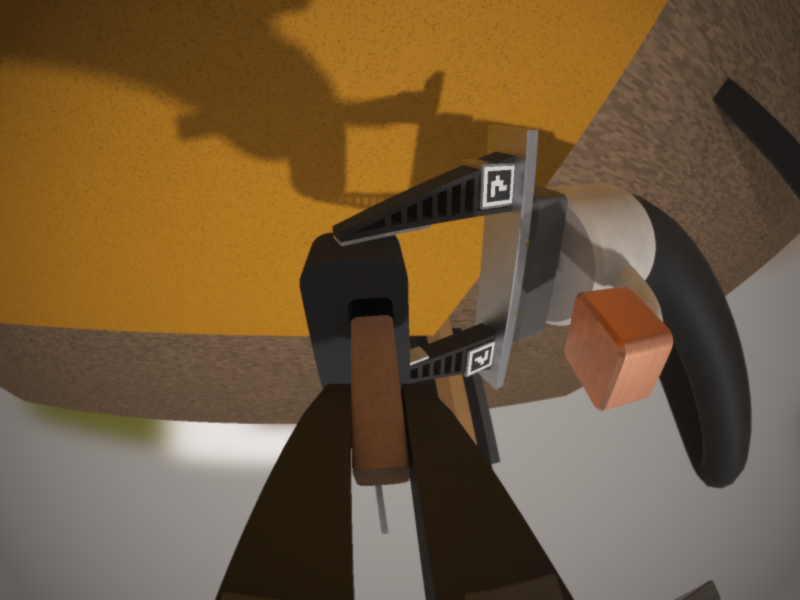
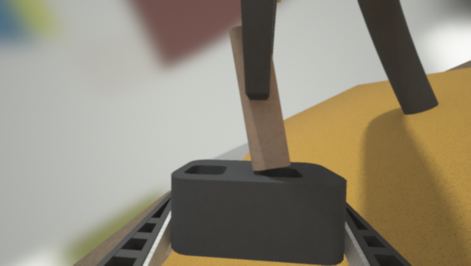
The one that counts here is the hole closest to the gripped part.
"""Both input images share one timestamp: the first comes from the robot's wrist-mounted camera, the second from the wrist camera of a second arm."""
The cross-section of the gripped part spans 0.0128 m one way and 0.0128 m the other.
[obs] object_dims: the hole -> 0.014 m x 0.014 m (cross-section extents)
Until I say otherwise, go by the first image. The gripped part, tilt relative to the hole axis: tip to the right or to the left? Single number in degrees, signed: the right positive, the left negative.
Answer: -0.1

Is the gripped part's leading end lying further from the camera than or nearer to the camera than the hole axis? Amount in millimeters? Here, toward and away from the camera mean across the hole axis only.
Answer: further, 3.3 mm

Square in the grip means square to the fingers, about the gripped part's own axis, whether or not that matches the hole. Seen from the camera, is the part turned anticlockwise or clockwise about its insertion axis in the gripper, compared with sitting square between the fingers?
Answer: Anticlockwise

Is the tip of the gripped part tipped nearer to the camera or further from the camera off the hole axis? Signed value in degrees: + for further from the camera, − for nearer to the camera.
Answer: -10.8

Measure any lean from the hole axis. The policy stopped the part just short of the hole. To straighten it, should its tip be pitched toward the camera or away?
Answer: Its tip should be pitched away from the camera.
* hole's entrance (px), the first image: [371, 317]
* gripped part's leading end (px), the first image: [372, 330]
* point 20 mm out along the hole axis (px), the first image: [373, 358]
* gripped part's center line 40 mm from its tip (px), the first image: [380, 449]
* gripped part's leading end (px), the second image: [270, 164]
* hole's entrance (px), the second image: [279, 172]
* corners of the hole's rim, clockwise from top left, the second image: [258, 167], [294, 168], [305, 178], [260, 176]
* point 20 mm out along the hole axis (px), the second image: [280, 116]
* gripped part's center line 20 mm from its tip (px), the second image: [260, 109]
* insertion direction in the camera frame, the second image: [-0.02, 1.00, 0.04]
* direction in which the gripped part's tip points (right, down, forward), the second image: [0.17, 0.99, 0.02]
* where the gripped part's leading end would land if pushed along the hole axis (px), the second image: [270, 171]
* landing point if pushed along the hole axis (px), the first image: [372, 326]
